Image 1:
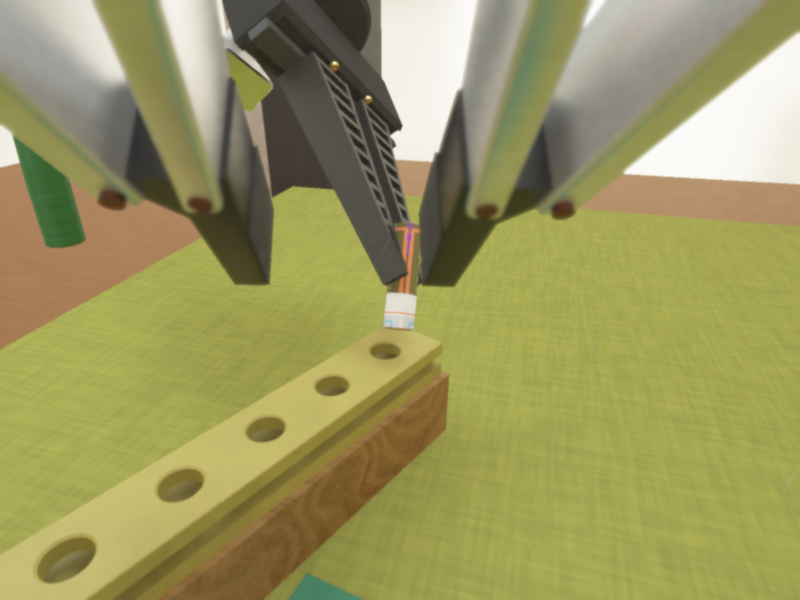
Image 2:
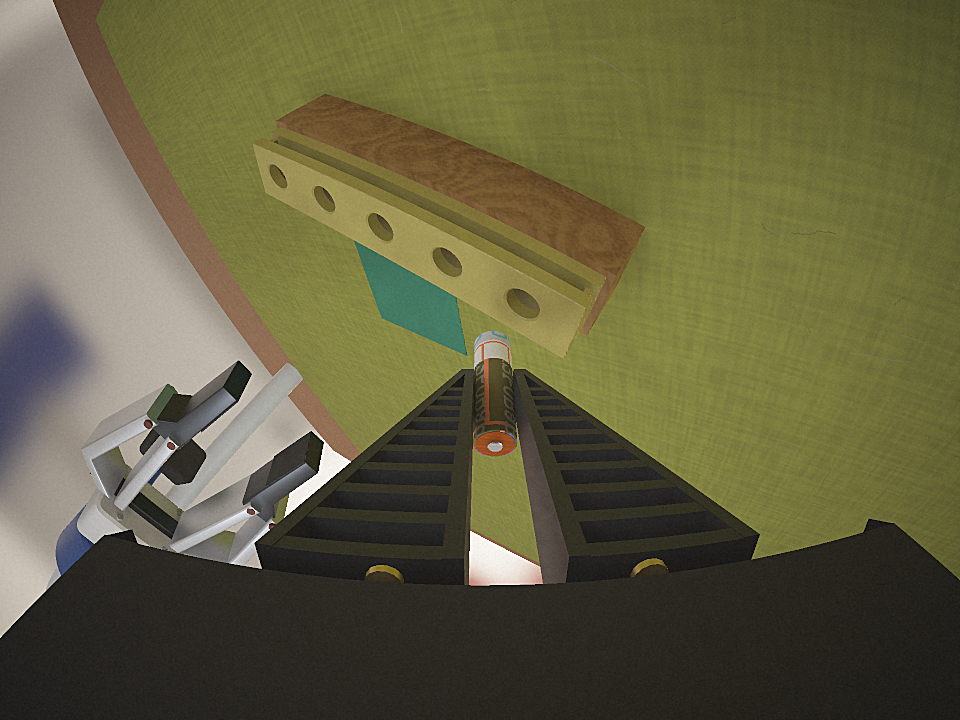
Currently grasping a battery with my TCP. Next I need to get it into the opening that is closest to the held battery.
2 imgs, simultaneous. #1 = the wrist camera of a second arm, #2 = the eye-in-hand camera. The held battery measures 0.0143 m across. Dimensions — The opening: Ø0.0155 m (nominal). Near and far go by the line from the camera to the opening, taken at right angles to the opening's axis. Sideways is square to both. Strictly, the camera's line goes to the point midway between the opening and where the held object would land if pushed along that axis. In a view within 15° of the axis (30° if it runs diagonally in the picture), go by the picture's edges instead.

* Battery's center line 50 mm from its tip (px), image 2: (495, 444)
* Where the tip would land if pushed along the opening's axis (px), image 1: (398, 358)

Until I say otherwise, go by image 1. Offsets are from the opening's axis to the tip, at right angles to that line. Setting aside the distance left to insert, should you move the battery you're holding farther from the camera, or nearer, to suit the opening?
Farther

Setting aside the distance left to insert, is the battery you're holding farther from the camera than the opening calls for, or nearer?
Nearer
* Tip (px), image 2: (492, 344)

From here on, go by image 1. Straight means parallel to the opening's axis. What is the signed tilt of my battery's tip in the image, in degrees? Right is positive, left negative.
-6°

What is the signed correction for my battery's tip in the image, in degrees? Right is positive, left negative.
6°
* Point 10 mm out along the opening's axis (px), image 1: (385, 332)

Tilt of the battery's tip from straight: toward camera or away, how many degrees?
Toward, 34°
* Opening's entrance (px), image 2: (521, 305)
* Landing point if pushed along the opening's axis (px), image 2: (513, 317)
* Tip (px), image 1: (398, 329)
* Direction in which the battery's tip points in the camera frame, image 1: [-0.10, 0.99, -0.11]
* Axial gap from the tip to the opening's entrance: 17 mm
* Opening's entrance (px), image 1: (385, 350)
